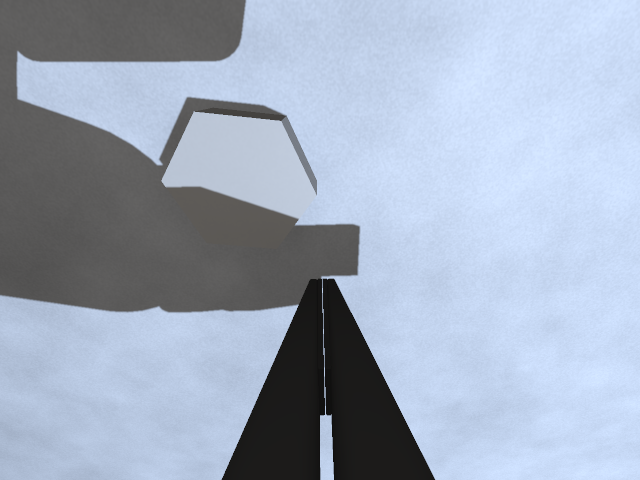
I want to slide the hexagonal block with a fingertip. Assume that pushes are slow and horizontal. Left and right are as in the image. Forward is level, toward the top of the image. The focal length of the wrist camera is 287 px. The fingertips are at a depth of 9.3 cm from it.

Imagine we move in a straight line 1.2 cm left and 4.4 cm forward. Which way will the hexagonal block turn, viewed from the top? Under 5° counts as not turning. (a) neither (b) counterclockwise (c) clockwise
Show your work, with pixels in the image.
The push goes from [322, 299] to [275, 163].
In the image, it goes mostly up.
The center of mass is at [245, 180].
The push's line passes right of the center of mass.
Pushing up, right of the center of mass, turns it counterclockwise.
Answer: b

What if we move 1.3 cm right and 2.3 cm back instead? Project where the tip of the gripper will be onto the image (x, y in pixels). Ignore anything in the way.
[358, 348]

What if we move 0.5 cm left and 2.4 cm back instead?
[309, 351]

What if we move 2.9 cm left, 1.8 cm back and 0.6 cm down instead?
[244, 327]
